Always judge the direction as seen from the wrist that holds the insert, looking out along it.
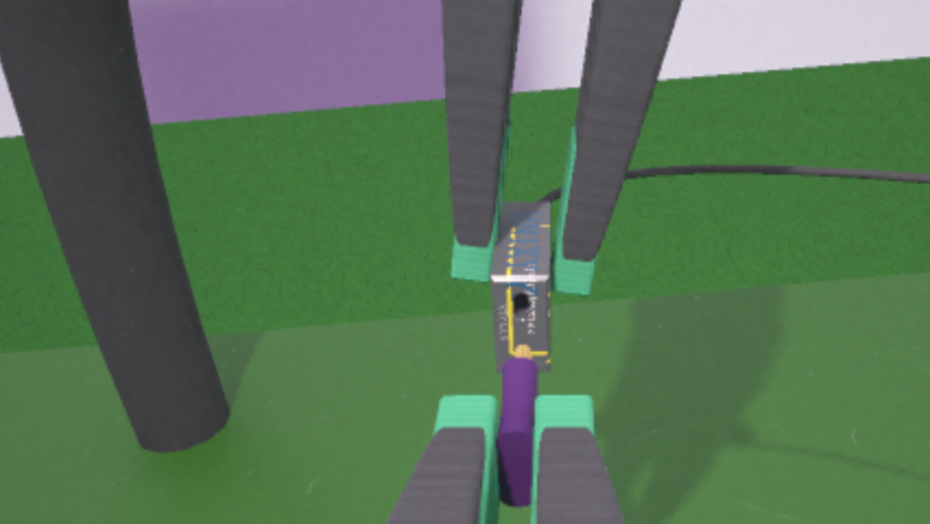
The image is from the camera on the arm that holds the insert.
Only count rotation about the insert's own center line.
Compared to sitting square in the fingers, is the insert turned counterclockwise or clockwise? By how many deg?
0°
